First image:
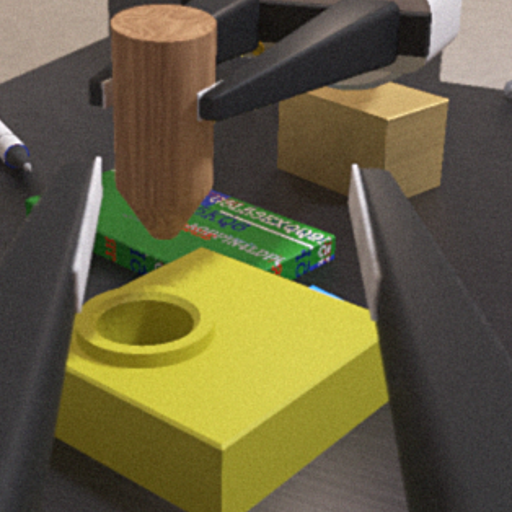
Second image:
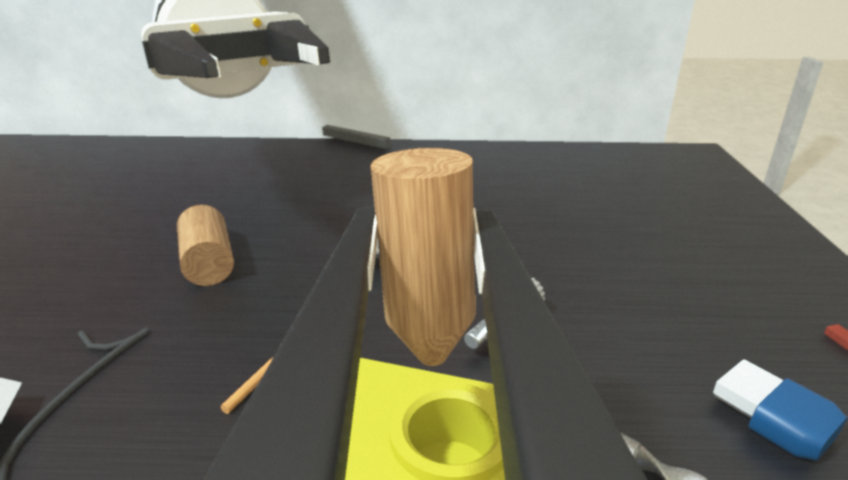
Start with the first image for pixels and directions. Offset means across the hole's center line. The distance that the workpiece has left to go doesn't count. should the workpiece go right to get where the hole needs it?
no
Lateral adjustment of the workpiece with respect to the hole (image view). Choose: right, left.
Left
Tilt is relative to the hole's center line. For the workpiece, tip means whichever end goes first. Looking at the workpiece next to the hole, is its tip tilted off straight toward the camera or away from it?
Its tip is tilted off away from the camera.
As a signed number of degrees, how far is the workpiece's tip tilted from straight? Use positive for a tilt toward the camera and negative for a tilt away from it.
-6°
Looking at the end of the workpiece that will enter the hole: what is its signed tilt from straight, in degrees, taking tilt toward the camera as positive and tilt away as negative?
-6°
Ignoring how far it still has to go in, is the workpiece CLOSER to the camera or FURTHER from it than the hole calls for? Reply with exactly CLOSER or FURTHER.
CLOSER
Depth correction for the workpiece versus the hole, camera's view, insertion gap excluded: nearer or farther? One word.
farther
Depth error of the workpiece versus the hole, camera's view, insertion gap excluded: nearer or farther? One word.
nearer
